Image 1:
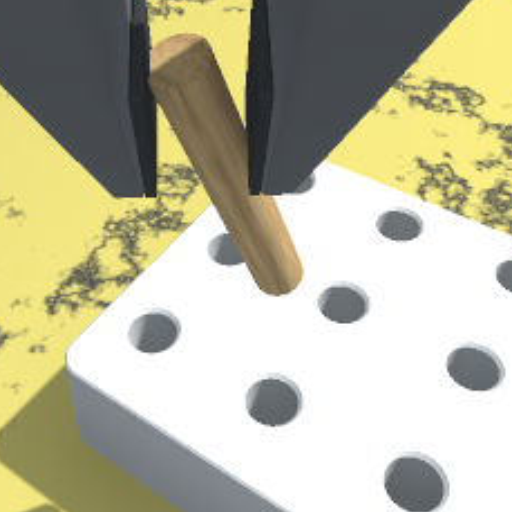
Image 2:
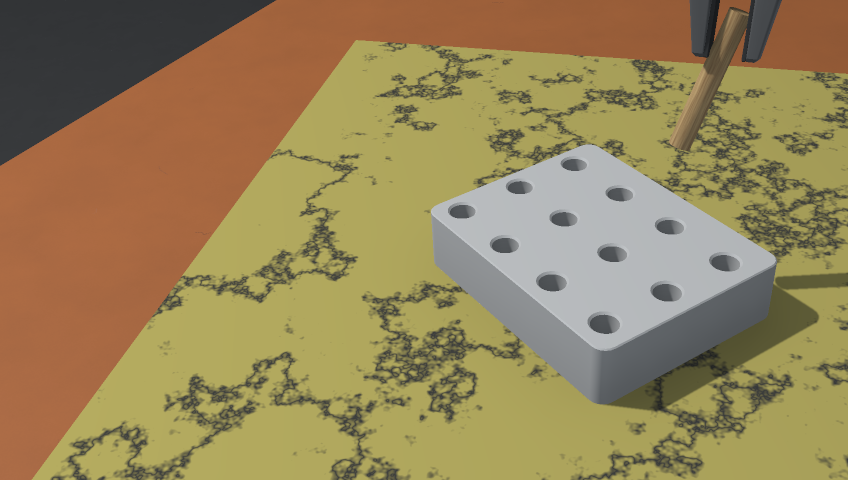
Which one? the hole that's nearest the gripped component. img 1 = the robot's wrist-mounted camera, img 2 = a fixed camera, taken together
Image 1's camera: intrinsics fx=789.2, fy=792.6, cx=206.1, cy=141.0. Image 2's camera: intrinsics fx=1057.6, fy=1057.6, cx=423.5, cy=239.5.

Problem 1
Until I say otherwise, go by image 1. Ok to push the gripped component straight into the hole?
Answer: No. Tilt the gripped component's rear end 14 degrees right and 17 degrees to the far side, pivoting on its tip. Then slide it straight in.

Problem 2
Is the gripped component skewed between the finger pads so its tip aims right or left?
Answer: right

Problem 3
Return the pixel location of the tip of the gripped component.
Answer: (278, 272)

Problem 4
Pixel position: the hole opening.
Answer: (271, 399)

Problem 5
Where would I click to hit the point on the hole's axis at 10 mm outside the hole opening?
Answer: (273, 374)

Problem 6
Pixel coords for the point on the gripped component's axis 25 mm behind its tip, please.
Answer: (248, 210)

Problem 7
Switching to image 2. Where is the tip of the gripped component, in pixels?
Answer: (679, 145)

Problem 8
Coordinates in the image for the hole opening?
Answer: (670, 225)

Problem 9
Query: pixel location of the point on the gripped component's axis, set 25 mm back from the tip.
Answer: (701, 96)

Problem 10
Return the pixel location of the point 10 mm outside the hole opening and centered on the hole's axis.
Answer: (672, 208)

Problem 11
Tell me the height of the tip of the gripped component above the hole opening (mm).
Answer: 45.2

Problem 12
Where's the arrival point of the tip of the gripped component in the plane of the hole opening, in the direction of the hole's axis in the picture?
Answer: (671, 225)

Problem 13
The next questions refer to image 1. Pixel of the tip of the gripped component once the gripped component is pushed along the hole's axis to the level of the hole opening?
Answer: (270, 401)
